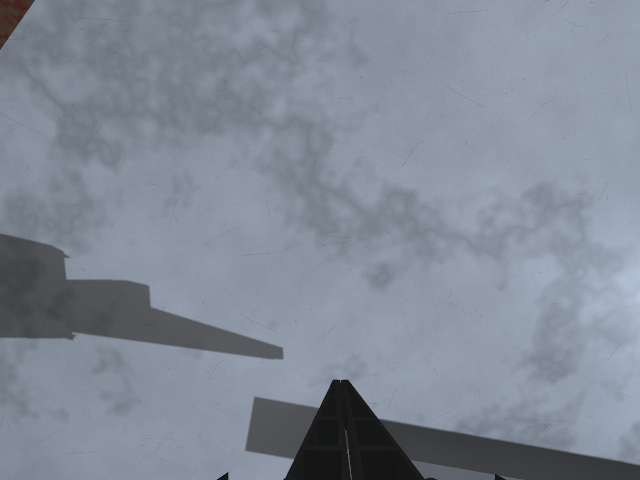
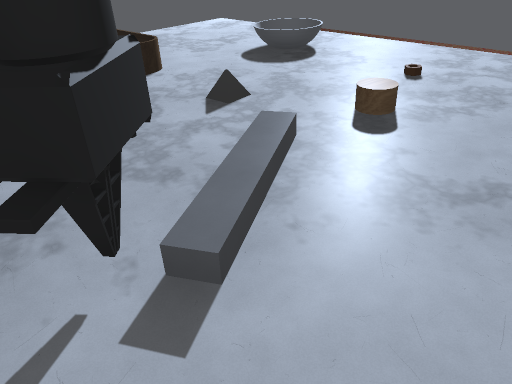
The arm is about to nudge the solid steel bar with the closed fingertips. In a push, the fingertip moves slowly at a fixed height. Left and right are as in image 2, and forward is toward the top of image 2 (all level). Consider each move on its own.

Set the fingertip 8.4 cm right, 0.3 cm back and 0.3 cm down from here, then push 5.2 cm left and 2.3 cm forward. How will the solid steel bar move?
It slides, and turns clockwise by about 20° (seen from above).

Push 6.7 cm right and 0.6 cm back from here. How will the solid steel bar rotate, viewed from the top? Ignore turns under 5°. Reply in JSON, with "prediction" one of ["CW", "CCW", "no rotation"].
{"prediction": "CCW"}

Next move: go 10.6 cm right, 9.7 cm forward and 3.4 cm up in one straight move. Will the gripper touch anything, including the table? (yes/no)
no

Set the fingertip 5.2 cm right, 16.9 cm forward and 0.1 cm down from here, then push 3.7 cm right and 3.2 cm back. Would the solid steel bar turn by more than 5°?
Yes.

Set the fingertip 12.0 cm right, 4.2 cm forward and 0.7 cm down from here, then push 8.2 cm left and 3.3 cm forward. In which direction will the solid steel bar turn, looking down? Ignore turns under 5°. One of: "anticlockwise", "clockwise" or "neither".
clockwise

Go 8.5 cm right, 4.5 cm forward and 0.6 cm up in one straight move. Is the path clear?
No
